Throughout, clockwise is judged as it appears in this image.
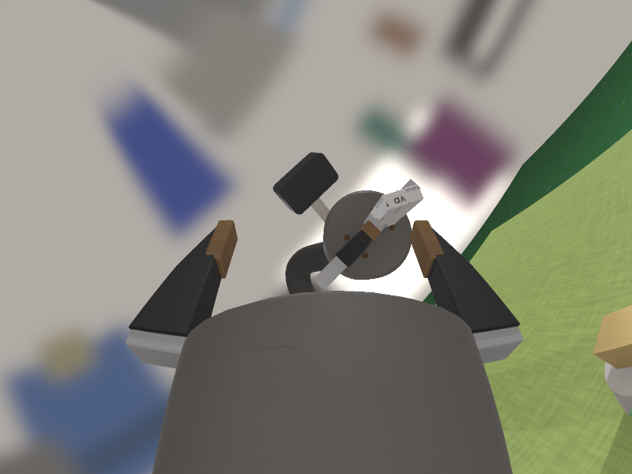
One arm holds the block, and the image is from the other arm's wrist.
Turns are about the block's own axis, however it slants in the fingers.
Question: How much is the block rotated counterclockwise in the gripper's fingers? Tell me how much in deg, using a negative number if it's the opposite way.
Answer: -26.7
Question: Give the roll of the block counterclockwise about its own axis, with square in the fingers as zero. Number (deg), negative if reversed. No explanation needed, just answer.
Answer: -26.7
